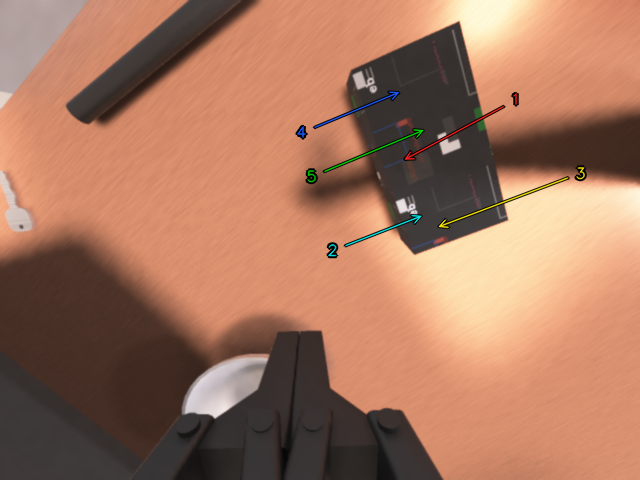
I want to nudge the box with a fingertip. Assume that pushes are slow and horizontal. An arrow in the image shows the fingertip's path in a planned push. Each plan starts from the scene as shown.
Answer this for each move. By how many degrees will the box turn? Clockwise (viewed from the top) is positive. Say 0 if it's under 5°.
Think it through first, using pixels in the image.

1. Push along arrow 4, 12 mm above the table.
Center of mass: (424, 149)
Path: (314, 127) to (398, 92)
Looking along the push, its line passes 45 mm left of the center of mass.
Pushing on the left turns it clockwise.
Answer: 37

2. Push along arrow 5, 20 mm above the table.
Center of mass: (424, 149)
Path: (324, 171) to (422, 130)
Looking along the push, its line passes 14 mm left of the center of mass.
Pushing on the left turns it clockwise.
Answer: 18

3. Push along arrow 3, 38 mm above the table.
Center of mass: (424, 149)
Path: (567, 177) to (439, 226)
Looking along the push, its line passes 54 mm left of the center of mass.
Pushing on the left turns it clockwise.
Answer: 33
